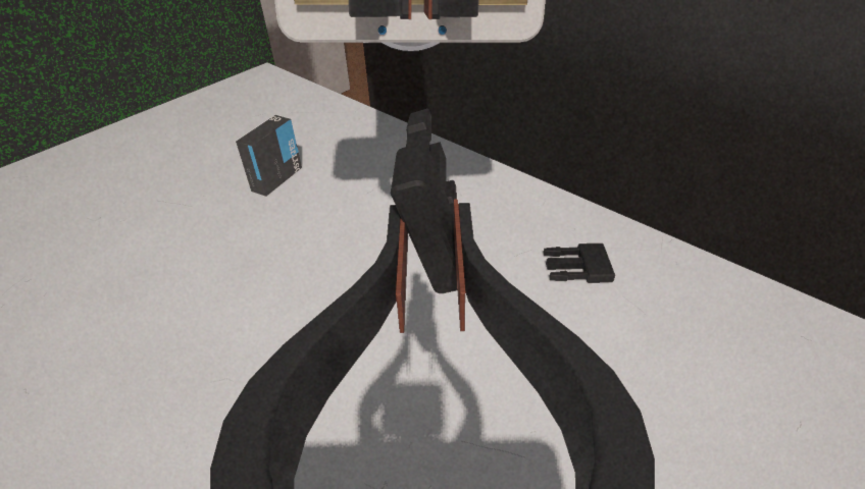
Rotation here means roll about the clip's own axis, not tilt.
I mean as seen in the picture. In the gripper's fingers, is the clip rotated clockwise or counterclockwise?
Counterclockwise
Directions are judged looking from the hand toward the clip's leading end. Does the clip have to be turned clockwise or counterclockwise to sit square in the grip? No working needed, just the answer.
Clockwise
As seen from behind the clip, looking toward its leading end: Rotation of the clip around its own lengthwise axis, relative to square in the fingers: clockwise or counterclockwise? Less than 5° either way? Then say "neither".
Counterclockwise
